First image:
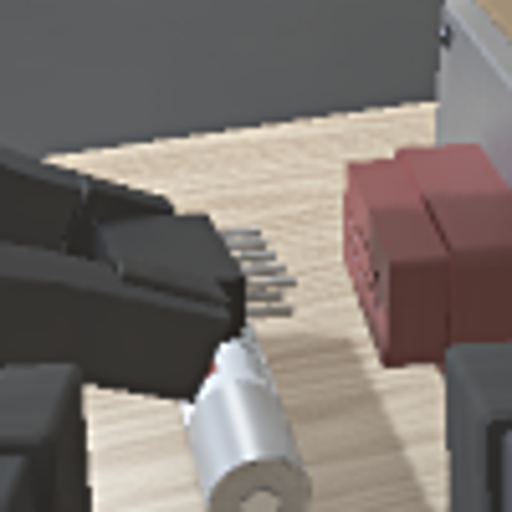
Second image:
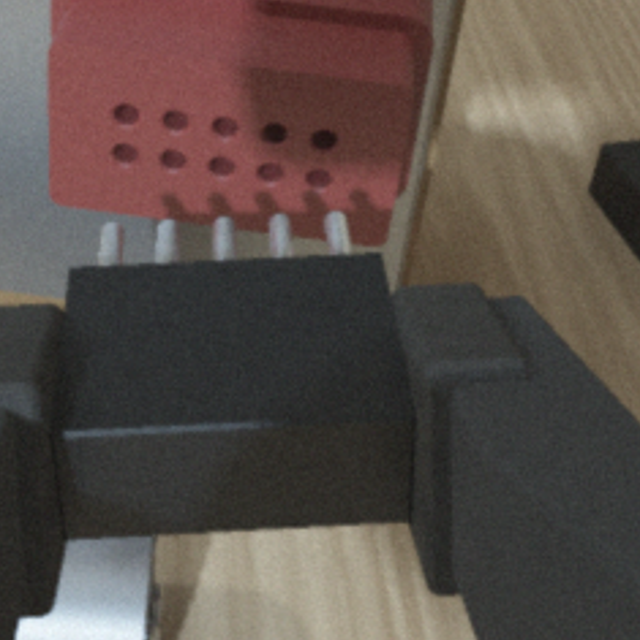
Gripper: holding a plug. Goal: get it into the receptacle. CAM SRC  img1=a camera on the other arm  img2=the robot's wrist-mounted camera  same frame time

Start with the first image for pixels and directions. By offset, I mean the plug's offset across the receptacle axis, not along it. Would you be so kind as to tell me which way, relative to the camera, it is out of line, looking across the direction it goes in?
Toward the camera
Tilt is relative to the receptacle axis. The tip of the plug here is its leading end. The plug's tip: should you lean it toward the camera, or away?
toward
